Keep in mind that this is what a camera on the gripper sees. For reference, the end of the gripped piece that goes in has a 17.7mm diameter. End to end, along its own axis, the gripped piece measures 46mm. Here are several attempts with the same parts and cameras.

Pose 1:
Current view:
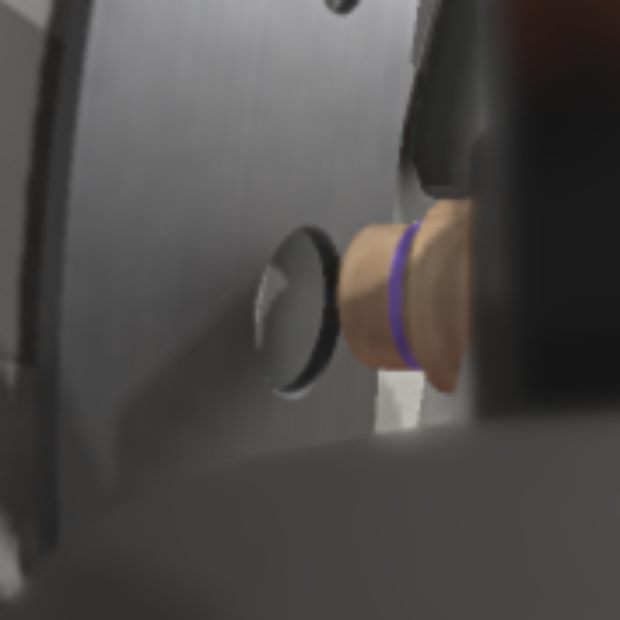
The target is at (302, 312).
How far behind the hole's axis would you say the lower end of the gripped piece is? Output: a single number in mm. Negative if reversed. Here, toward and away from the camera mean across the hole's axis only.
4

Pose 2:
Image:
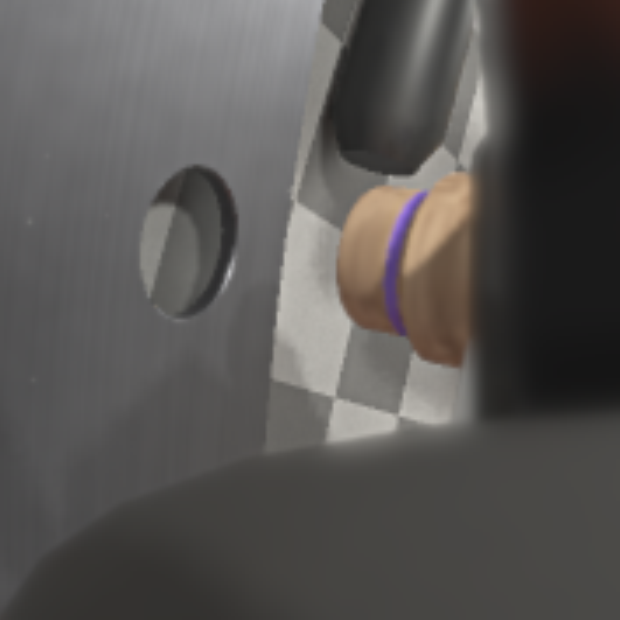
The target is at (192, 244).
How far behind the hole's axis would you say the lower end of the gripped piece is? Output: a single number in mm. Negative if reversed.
2

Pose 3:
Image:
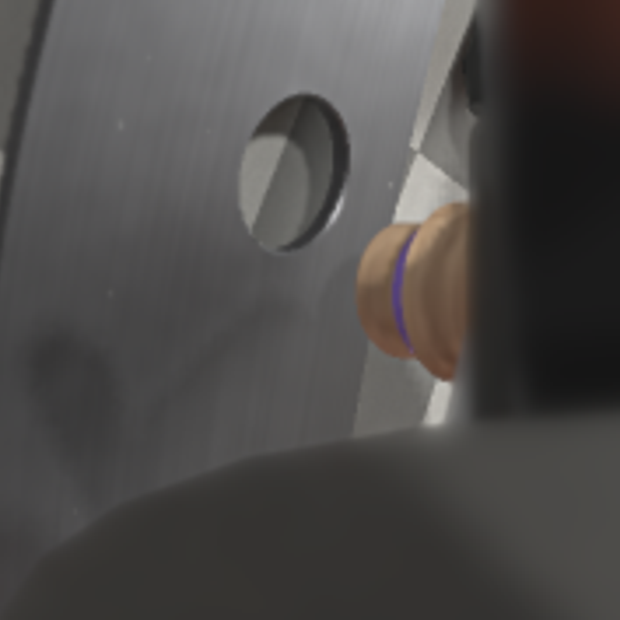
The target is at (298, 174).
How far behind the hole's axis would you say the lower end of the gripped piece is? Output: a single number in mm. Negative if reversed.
12

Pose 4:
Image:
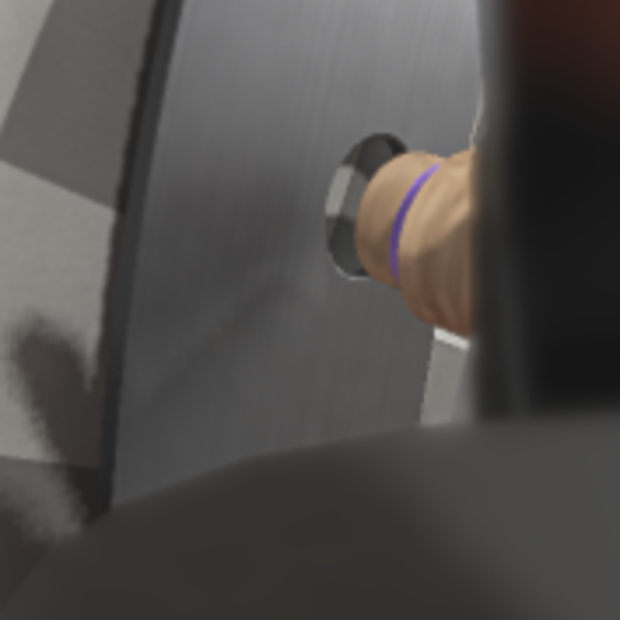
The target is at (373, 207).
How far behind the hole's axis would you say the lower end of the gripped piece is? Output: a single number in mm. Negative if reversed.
-5
